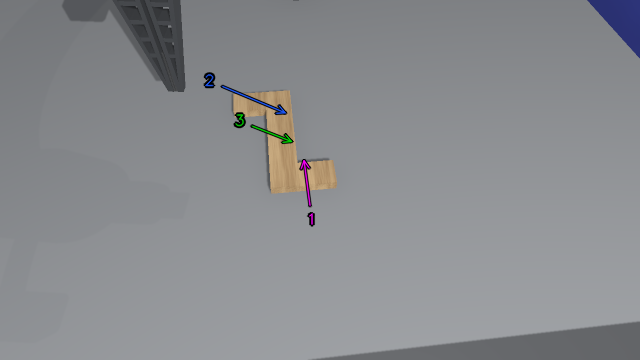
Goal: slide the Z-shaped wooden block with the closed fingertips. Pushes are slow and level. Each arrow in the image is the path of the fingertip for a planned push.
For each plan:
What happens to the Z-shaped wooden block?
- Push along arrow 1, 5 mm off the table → It slides, and turns counterclockwise by about 5° (seen from above).
